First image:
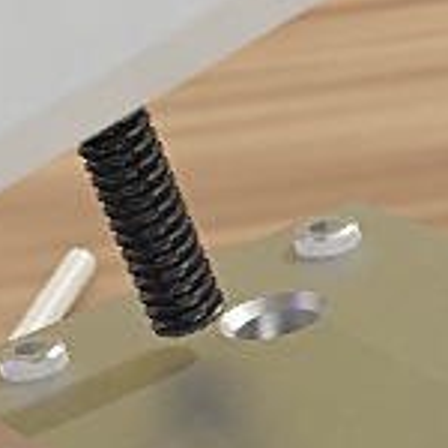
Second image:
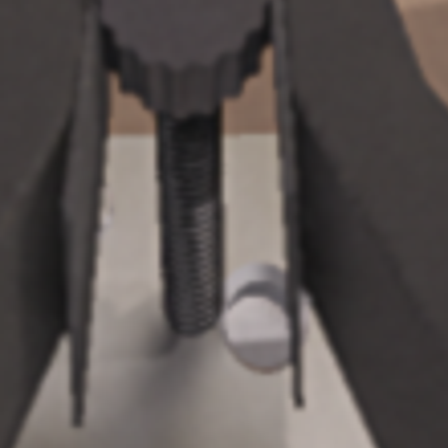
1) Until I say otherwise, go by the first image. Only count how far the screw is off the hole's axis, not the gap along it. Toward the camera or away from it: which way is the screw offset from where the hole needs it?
Toward
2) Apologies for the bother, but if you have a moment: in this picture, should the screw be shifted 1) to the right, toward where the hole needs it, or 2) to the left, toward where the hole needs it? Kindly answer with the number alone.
1
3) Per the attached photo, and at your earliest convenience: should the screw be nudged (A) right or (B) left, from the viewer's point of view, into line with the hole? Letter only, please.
A
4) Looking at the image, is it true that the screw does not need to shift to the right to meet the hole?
No
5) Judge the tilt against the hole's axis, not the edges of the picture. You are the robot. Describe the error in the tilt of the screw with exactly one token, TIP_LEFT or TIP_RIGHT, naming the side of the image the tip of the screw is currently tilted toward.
TIP_RIGHT
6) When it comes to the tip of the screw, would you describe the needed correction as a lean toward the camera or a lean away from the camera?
Toward
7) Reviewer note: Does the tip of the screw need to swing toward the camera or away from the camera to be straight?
The tip needs to swing 3° toward the camera.
